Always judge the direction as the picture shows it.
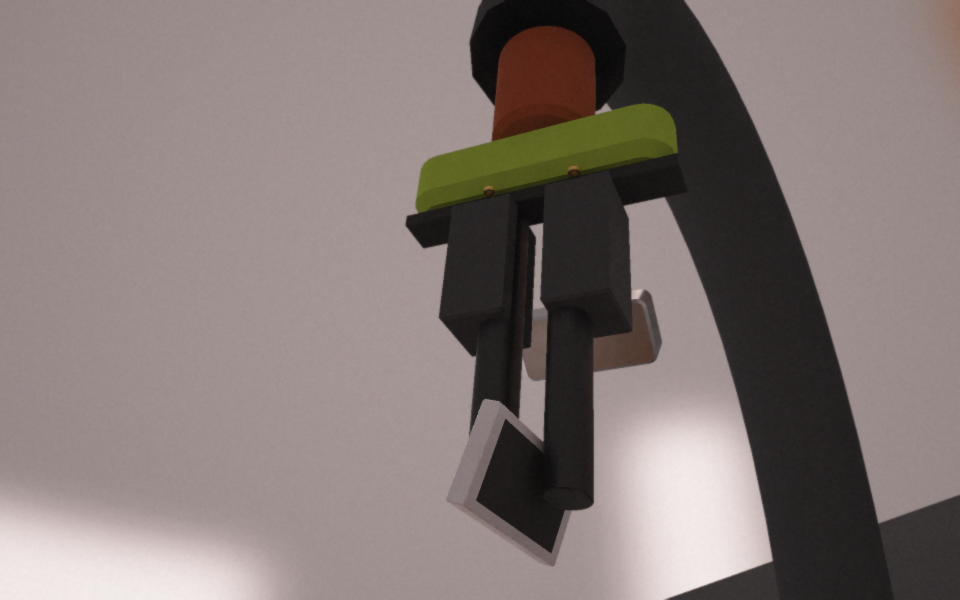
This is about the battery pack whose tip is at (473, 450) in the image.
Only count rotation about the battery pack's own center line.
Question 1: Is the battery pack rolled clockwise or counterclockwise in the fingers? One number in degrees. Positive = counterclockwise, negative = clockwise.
-18.0
